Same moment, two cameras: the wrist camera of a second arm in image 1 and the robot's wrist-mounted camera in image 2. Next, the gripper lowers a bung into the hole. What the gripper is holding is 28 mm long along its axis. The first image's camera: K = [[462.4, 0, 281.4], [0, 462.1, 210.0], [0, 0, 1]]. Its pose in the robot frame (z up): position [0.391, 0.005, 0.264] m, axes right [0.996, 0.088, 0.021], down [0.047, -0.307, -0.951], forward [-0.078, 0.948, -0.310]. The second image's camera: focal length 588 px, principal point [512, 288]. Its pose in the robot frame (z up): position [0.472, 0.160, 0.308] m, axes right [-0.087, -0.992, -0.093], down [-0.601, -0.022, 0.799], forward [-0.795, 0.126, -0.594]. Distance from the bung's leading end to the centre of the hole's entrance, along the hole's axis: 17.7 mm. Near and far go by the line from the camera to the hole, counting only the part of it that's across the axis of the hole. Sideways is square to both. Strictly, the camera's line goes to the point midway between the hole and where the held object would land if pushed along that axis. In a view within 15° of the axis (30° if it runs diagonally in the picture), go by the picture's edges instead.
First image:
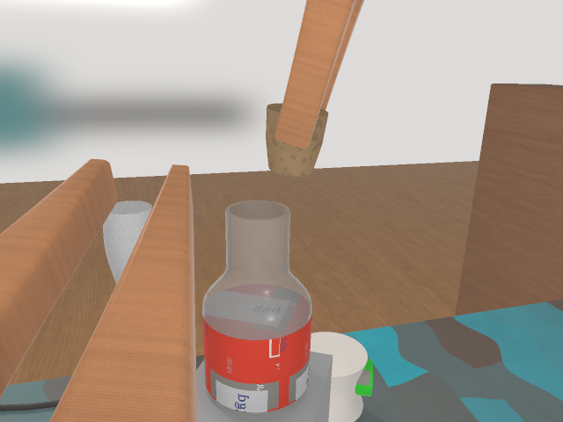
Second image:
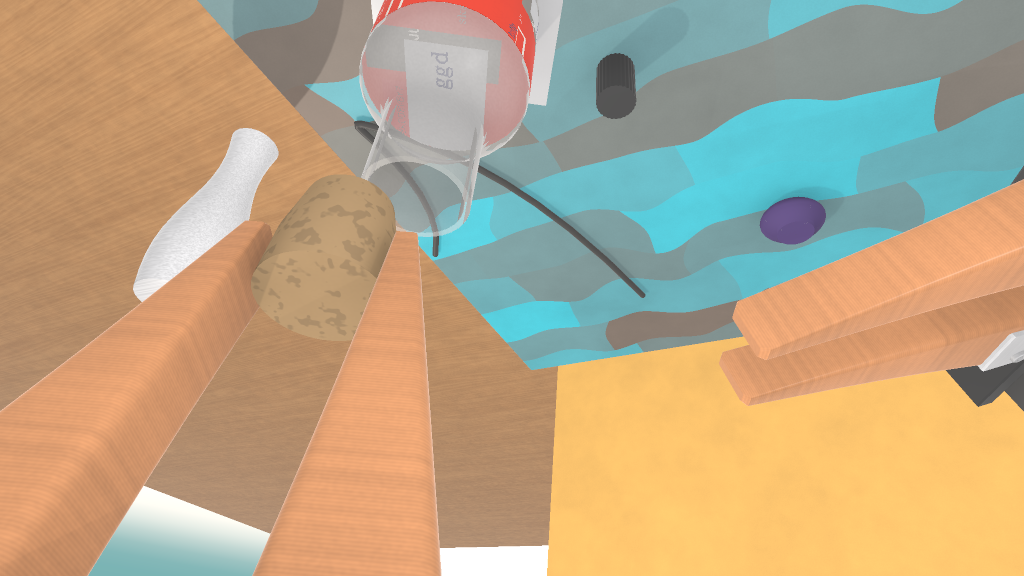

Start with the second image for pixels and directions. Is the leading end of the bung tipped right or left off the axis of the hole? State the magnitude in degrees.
left, 1.8°
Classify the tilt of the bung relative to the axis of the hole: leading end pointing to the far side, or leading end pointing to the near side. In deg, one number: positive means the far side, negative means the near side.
6.8
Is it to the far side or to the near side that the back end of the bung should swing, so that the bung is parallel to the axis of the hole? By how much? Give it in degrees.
far side, 6.8°
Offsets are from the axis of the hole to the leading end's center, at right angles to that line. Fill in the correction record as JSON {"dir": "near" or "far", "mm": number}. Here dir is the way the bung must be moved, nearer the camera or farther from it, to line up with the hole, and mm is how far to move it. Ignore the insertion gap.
{"dir": "far", "mm": 9}
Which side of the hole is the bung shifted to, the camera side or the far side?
The camera side, 9 mm.
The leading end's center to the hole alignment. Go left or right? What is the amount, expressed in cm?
right, 1.4 cm
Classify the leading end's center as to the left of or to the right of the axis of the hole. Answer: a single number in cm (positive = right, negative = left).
-1.4
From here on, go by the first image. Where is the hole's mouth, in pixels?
[258, 209]
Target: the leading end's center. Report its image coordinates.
[290, 168]
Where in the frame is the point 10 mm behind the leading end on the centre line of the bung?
[293, 148]
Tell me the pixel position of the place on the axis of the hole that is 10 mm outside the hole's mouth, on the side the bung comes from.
[258, 188]
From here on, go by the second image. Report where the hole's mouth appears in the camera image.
[415, 199]
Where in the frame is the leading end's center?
[350, 210]
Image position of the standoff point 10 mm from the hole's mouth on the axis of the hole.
[407, 227]
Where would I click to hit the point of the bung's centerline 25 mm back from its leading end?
[325, 290]
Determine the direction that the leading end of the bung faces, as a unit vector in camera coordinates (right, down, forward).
[0.02, -0.74, 0.67]
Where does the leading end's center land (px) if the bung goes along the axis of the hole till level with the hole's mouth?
[368, 159]
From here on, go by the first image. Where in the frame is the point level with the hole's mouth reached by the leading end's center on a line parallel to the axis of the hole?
[289, 205]
